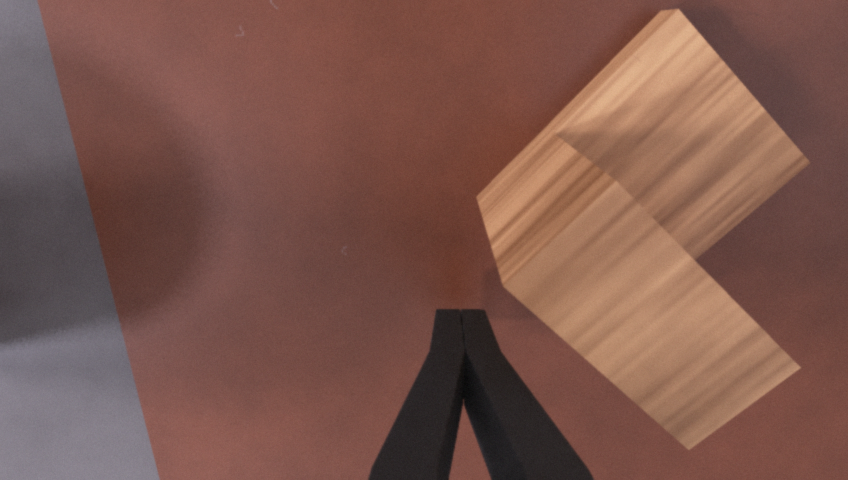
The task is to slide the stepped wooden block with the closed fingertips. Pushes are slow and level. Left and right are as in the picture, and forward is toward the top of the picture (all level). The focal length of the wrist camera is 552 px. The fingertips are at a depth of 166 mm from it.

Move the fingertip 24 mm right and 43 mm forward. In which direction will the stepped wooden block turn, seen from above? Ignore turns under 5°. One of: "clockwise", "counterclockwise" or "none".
clockwise

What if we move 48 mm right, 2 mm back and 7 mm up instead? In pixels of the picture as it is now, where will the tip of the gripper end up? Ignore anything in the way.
(624, 352)
